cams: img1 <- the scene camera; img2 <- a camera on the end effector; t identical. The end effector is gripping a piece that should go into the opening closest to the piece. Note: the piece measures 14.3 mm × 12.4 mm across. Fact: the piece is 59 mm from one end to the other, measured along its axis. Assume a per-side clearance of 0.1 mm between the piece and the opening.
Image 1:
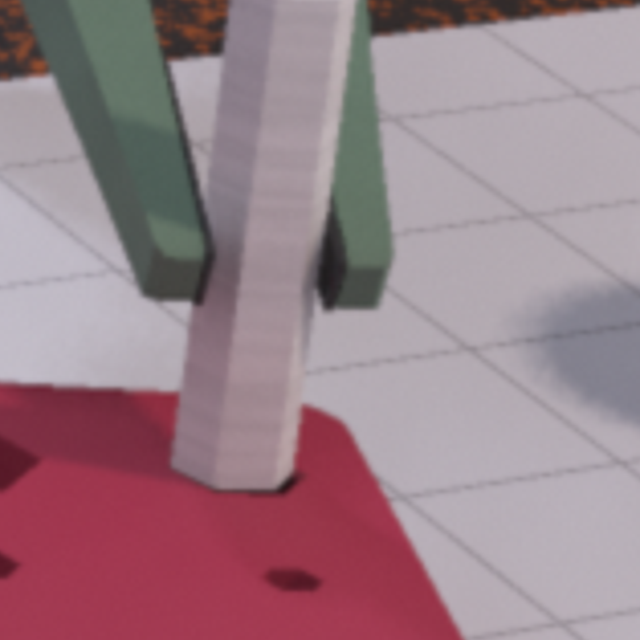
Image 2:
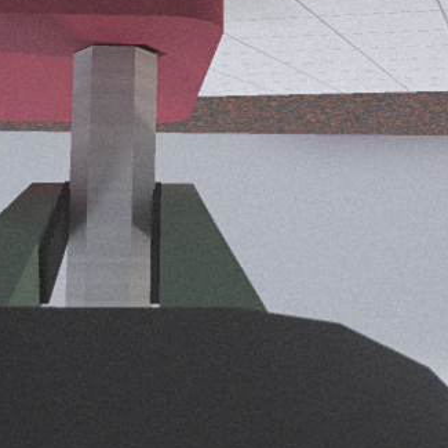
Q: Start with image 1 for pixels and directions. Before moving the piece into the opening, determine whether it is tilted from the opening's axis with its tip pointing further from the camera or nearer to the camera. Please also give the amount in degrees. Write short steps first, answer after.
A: Tip at (231, 468)
50 mm back along its center line: (285, 55)
If it were straight, that would be at (290, 55)
The difference has a component of 0.5 px nearer to the camera
At about 2.59 px/mm, that's 0.5 / 2.59 = 0.2 mm
Its rear end leans asin(0.2 / 50) = 0° that way
=> 0°
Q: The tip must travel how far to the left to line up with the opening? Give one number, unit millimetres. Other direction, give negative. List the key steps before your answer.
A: Tip at (231, 468), opening at (238, 471)
Gap along the axis ≈ 0.2 mm
Pushed straight in, it lands at (231, 470)
Its miss has a component of 7.2 px to the left
Scale that way ≈ 8.77 px/mm
Offset = 7.2 / 8.77 = 0.8 mm
=> -0.8
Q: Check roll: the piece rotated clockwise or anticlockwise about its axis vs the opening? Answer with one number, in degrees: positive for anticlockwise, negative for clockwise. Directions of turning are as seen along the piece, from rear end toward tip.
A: 2
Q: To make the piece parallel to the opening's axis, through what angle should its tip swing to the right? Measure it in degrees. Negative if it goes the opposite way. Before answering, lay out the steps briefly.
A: Tip at (231, 468)
50 mm back along its center line: (285, 55)
If it were straight, that would be at (290, 55)
The difference has a component of 4.7 px to the left
At about 9.01 px/mm, that's 4.7 / 9.01 = 0.5 mm
Its rear end leans asin(0.5 / 50) = 1° that way, so its tip points to the right
=> -1
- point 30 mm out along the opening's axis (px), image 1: (273, 226)
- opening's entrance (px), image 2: (120, 53)
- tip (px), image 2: (115, 54)
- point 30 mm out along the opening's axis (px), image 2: (117, 229)
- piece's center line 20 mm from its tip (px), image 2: (112, 171)
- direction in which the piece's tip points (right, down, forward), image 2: [0.01, -0.99, 0.17]
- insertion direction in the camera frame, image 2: [0.00, -0.99, 0.17]
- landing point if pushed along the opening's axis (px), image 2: (115, 53)
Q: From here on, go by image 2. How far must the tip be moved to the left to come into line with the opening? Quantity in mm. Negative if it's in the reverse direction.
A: -0.8
